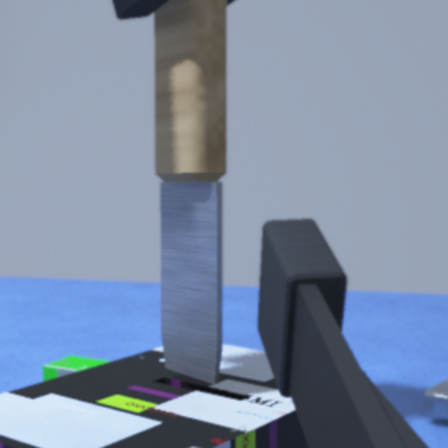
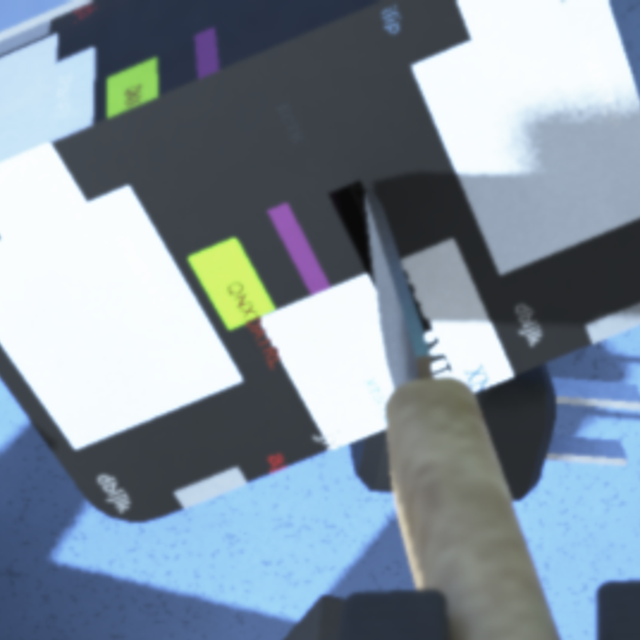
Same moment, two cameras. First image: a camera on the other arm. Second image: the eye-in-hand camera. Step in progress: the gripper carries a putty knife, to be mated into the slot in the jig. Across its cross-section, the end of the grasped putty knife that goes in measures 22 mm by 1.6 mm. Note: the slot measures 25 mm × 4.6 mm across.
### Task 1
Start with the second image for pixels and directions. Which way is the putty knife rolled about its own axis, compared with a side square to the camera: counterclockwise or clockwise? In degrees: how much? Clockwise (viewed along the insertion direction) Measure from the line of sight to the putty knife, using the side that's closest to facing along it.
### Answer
Clockwise, 10°

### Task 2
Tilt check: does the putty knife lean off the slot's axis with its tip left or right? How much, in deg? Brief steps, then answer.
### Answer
Tip at x=375, y=257
50 mm back along its center line: x=439, y=469
If it were straight, that would be at x=427, y=484
The difference has a component of 15.0 px right
At about 9.23 px/mm, that's 15.0 / 9.23 = 1.6 mm
Its tail end leans asin(1.6 / 50) = 2° that way, so its tip points left
Final answer: Left, 2°

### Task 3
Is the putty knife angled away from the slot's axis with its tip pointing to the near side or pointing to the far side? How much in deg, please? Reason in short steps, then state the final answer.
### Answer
If it were straight, the putty knife would be seen about 30° from end-on
It's seen about 28° from end-on
Its tail end leans 30 - 28 = 2° to the near side, so its tip points to the far side
Final answer: Far side, 2°

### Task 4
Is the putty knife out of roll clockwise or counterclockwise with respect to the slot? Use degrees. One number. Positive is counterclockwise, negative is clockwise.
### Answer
-18

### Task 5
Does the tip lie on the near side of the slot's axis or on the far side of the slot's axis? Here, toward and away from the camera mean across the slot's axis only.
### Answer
Near side

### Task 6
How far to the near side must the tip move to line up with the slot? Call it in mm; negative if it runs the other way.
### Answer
-2.7
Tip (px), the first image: x=190, y=375
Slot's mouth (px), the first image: x=200, y=388
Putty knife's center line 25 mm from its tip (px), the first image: x=190, y=267
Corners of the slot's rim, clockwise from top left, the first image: x=151, y=381, x=163, y=377, x=252, y=396, x=241, y=401
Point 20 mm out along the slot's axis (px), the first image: x=200, y=302
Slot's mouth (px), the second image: x=381, y=265
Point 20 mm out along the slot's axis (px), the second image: x=400, y=344
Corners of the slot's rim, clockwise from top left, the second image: x=327, y=193, x=360, y=179, x=431, y=331, x=401, y=343
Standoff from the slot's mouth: 2.5 mm
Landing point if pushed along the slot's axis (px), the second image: x=372, y=248
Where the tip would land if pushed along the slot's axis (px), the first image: x=190, y=386

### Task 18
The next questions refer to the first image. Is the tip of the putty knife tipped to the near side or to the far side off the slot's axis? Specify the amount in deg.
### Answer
Near side, 3°

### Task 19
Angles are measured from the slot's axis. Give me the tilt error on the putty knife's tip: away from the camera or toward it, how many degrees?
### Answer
Toward the camera, 3°
